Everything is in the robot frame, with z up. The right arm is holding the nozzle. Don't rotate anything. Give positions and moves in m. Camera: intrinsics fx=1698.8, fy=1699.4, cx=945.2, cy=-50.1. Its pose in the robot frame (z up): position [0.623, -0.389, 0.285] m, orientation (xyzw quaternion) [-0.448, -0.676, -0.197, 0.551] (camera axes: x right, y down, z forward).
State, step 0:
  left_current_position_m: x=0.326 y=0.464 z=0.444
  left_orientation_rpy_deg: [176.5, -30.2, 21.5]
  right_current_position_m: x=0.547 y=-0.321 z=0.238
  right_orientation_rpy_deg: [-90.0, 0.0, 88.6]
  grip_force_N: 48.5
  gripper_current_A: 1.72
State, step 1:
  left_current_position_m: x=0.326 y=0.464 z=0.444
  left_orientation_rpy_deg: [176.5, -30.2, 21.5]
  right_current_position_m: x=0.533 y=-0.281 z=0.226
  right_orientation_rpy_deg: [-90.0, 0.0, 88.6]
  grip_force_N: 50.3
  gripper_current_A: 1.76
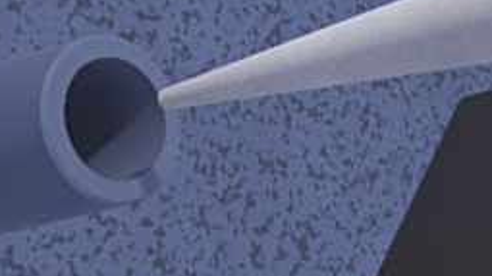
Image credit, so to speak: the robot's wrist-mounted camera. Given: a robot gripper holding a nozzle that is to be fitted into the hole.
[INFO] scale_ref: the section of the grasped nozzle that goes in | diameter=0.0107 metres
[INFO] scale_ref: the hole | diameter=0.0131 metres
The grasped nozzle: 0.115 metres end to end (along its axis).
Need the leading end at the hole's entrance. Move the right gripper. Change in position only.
x=0.001 y=0.000 z=-0.006

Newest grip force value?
50.3 N
